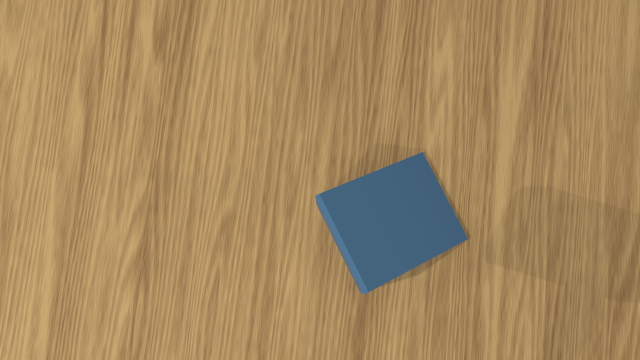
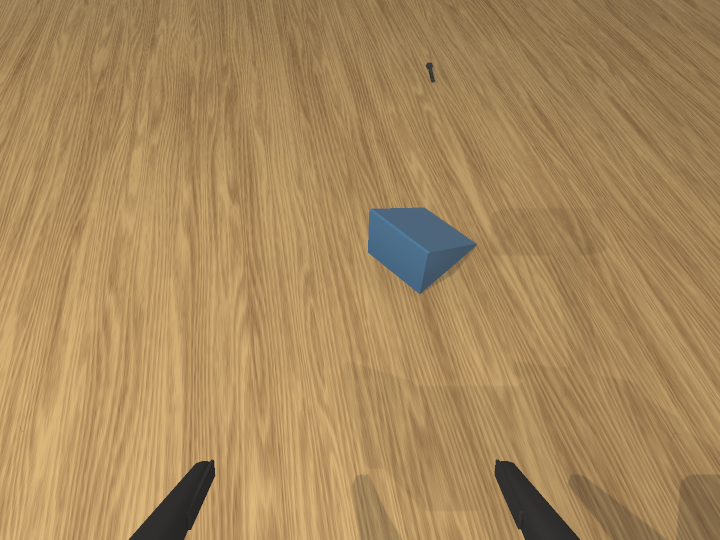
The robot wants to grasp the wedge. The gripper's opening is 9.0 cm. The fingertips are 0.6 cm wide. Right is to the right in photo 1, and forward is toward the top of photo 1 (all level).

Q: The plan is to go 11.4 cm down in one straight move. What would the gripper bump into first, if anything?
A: The table
